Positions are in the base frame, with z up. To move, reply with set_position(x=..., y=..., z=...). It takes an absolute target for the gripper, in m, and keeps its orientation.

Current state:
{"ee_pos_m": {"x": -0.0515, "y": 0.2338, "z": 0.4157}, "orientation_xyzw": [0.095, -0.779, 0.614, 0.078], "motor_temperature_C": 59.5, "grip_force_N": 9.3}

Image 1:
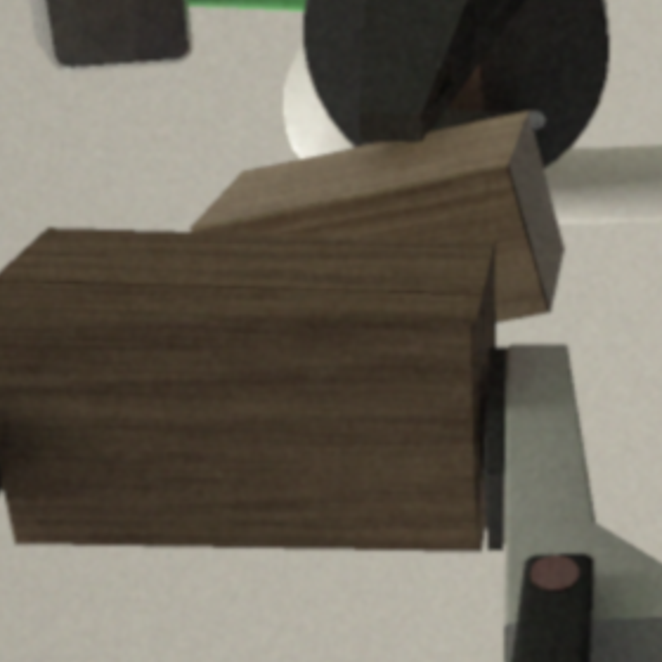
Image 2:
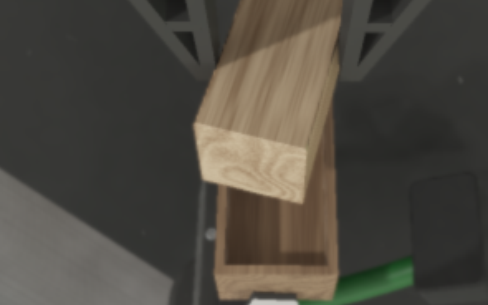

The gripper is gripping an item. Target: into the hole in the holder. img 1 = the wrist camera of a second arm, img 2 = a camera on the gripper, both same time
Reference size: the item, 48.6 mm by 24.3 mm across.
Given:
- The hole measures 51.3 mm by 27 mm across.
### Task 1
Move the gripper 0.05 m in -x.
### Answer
set_position(x=-0.1015, y=0.2338, z=0.4157)
